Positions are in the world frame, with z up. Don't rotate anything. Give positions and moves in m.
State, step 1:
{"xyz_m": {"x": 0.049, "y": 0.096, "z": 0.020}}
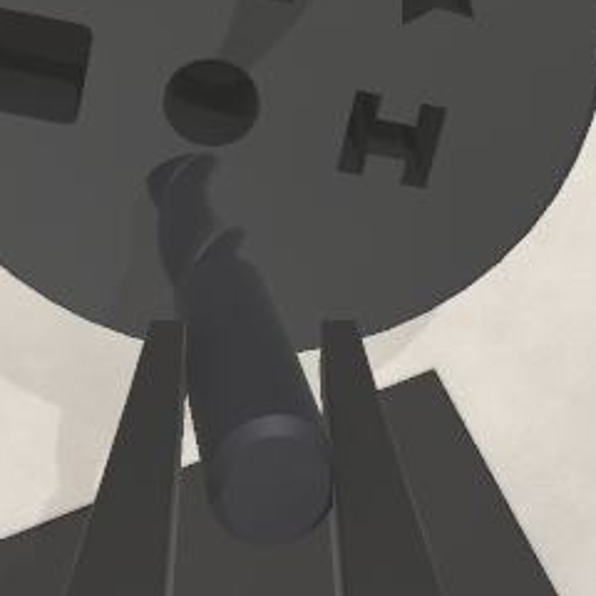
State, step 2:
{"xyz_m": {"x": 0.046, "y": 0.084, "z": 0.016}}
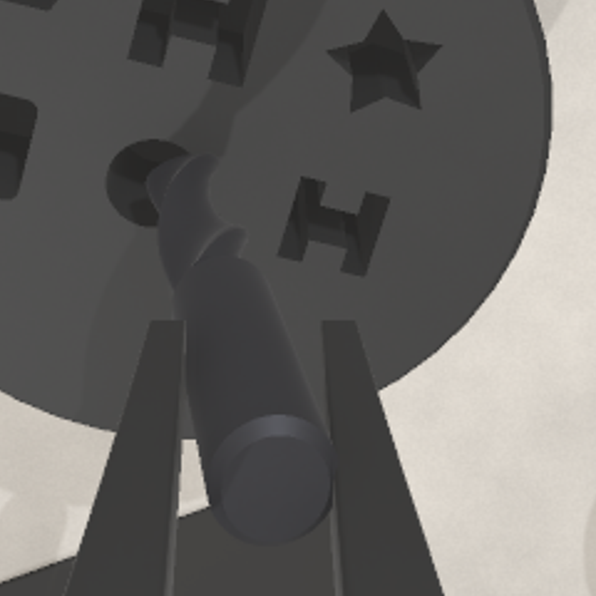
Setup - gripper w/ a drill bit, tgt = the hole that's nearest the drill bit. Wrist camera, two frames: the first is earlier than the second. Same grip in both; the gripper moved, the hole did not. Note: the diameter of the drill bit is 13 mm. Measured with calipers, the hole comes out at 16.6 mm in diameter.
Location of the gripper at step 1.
{"x": 0.049, "y": 0.096, "z": 0.020}

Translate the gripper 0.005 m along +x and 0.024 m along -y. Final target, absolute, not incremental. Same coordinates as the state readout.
{"x": 0.051, "y": 0.060, "z": 0.016}
